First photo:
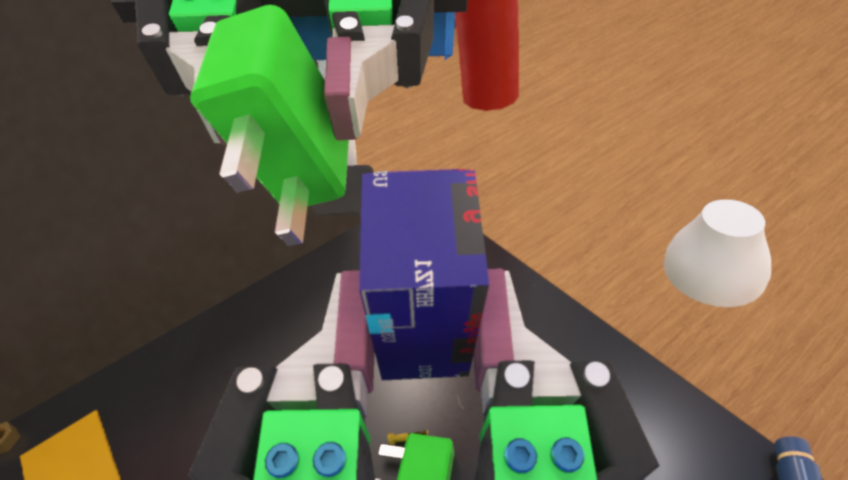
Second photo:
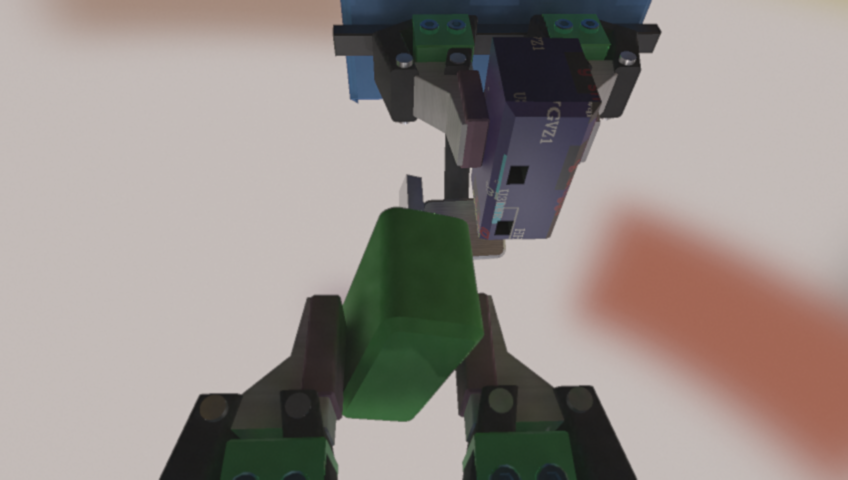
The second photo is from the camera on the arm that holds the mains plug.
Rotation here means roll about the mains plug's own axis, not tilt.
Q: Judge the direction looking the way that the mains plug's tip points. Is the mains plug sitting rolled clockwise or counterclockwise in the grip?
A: Clockwise

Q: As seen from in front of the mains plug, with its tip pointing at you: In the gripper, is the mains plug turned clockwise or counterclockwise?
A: Counterclockwise

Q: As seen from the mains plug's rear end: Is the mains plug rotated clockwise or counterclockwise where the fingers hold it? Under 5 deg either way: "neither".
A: Clockwise
